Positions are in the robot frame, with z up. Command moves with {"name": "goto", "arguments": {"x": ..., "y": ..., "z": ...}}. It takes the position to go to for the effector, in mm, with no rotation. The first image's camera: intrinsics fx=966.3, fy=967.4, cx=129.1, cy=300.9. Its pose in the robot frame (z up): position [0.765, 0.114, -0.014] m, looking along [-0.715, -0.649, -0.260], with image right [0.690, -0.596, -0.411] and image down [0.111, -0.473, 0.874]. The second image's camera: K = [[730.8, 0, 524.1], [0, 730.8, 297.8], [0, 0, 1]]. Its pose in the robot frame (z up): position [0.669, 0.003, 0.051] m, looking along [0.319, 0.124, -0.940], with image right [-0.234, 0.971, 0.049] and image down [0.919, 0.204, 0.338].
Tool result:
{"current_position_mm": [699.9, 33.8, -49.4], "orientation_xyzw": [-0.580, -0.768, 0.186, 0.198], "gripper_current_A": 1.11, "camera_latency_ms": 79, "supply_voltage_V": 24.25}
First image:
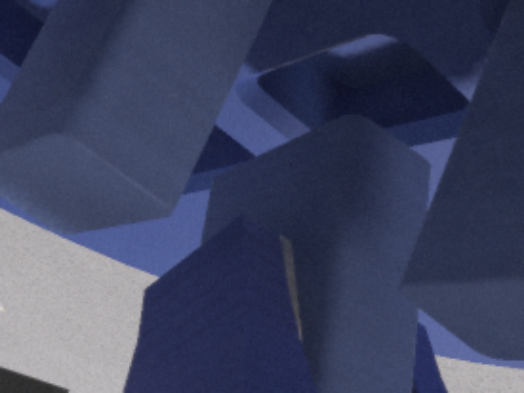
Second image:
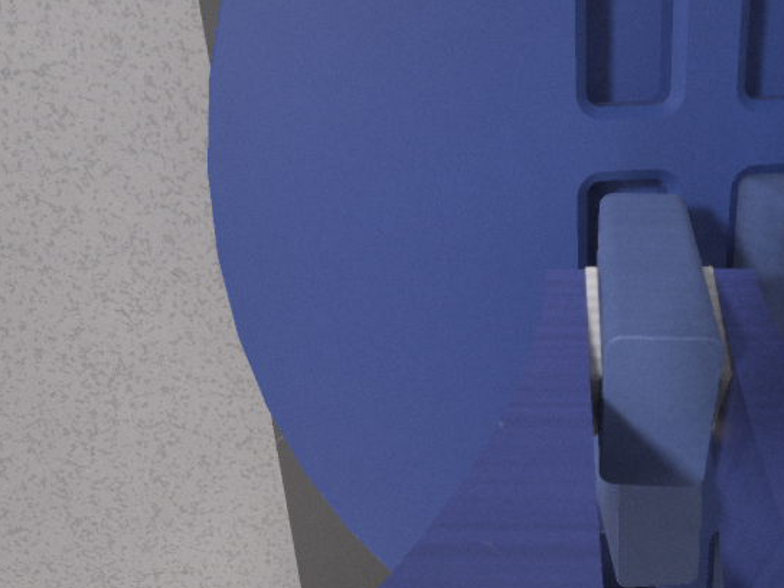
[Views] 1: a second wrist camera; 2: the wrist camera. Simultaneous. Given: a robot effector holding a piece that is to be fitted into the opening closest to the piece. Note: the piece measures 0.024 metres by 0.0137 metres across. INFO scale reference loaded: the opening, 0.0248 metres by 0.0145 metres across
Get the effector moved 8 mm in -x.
{"name": "goto", "arguments": {"x": 691.9, "y": 33.8, "z": -49.4}}

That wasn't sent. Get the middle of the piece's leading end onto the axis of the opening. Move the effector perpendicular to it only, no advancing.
{"name": "goto", "arguments": {"x": 701.0, "y": 34.2, "z": -49.4}}
